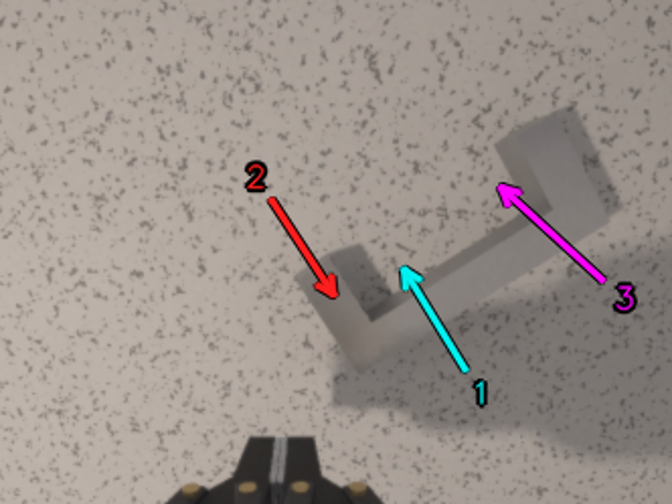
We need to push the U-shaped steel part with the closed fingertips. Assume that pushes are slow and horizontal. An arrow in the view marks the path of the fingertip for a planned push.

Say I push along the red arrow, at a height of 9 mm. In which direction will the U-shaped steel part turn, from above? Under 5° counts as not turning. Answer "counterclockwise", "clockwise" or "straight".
counterclockwise
